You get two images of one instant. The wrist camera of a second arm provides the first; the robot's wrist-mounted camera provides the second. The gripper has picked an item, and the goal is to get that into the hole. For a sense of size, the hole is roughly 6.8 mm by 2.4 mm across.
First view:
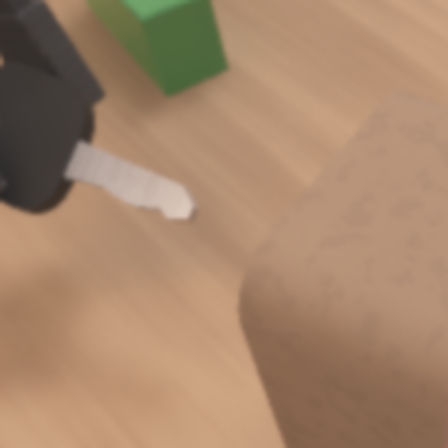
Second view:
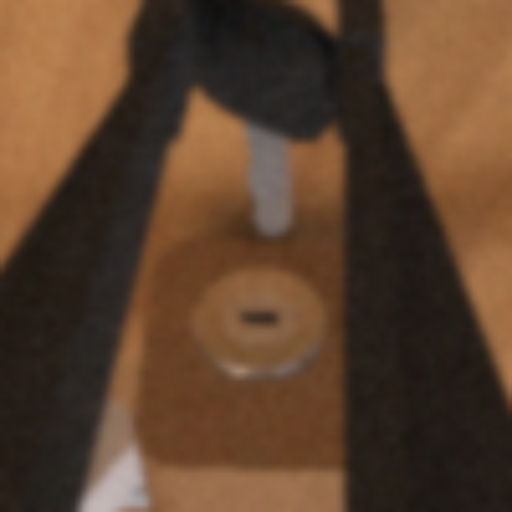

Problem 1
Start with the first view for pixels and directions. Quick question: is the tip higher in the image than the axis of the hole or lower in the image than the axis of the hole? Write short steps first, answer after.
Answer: Tip at [193, 214], hole at [334, 305]
Gap along the axis ≈ 27.6 mm
Pushed straight in, it lands at [341, 280]
Its miss has a component of 25.6 px up in the image
Scale that way ≈ 6.73 px/mm
Offset = 25.6 / 6.73 = 3.8 mm
So: Higher

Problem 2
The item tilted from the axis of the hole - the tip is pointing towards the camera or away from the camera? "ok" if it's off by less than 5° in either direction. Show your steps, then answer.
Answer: Tip at [193, 214]
30 mm back along its center line: [46, 148]
If it were straight, that would be at [51, 150]
The difference has a component of 5.3 px towards the camera
At about 4.82 px/mm, that's 5.3 / 4.82 = 1.1 mm
Its back end leans asin(1.1 / 30) = 2° that way, so its tip points away from the camera
So: ok
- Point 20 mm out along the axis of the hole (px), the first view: [227, 256]
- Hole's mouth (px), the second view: [259, 318]
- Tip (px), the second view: [271, 228]
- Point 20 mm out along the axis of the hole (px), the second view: [256, 243]
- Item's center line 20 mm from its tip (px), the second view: [265, 138]
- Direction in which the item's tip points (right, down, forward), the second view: [0.00, 0.78, 0.62]
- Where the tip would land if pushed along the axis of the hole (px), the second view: [274, 333]
